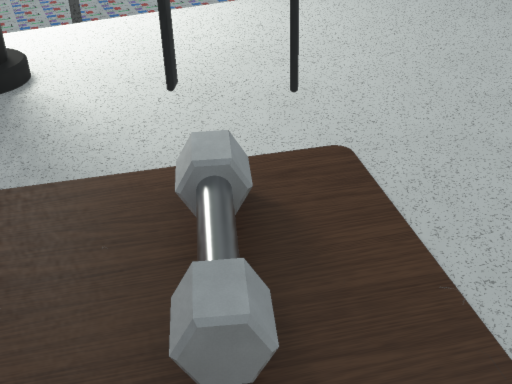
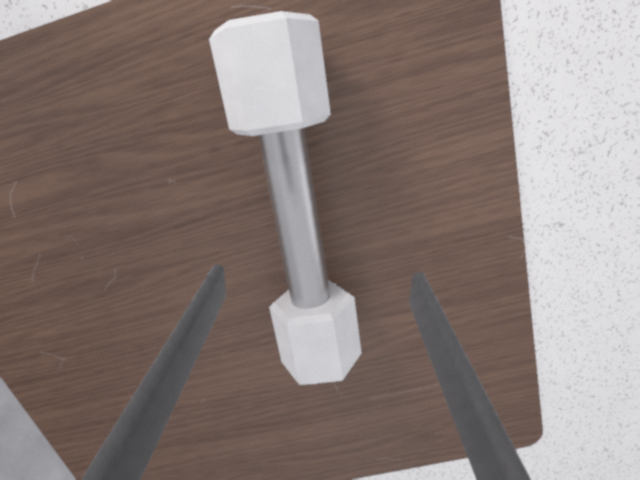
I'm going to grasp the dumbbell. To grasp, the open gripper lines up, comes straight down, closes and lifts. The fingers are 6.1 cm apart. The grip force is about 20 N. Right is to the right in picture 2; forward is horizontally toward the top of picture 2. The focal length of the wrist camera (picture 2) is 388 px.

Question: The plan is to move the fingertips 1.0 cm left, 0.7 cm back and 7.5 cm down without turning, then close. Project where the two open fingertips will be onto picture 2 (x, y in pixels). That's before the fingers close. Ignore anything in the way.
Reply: (241, 224) and (359, 229)

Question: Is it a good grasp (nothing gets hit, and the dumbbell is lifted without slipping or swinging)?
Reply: No

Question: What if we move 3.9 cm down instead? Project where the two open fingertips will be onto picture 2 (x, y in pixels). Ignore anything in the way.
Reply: (247, 238) and (391, 243)

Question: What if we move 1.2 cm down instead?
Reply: (234, 265) and (402, 271)
